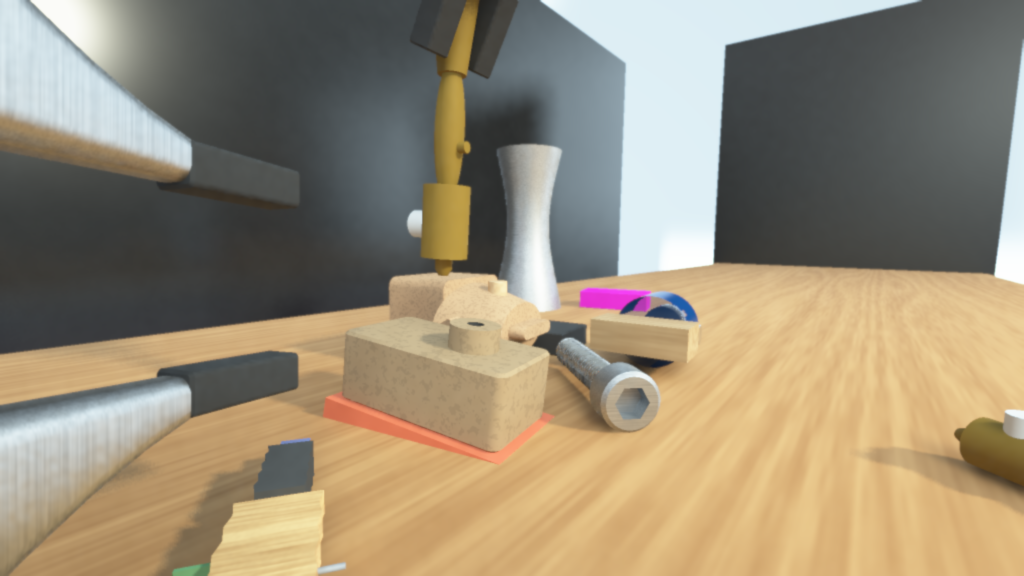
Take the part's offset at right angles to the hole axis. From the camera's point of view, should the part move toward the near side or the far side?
Toward the far side.

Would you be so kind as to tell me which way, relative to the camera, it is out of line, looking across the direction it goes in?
Toward the camera

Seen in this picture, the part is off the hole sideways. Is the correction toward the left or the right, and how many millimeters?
Toward the right, 10.5 mm

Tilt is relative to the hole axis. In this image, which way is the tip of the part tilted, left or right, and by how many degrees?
Right, 2.4 degrees
